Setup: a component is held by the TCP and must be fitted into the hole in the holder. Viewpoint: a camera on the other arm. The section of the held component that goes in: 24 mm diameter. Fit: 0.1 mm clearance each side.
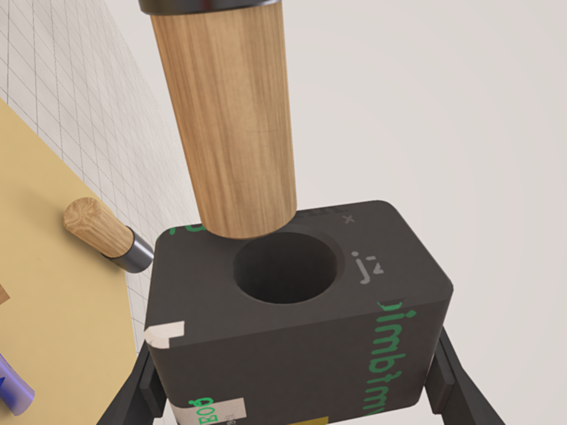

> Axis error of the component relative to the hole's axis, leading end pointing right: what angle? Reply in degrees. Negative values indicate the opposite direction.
3

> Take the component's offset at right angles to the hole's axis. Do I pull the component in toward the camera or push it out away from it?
Pull it in toward the camera, 13.7 mm.

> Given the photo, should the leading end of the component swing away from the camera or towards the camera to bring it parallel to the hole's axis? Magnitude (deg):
away, 1°

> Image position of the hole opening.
[284, 259]

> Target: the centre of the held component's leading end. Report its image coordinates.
[249, 215]

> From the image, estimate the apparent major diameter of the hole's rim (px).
107 px

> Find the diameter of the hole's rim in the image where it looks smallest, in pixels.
71 px

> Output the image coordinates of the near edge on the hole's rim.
[289, 298]

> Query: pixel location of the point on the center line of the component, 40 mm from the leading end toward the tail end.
[222, 42]

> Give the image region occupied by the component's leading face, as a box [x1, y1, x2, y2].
[210, 194, 289, 239]

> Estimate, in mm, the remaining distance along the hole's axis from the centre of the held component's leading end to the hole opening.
3.3 mm

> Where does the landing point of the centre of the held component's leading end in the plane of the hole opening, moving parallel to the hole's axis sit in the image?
[250, 226]

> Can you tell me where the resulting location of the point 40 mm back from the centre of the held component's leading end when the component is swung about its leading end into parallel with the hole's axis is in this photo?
[231, 42]
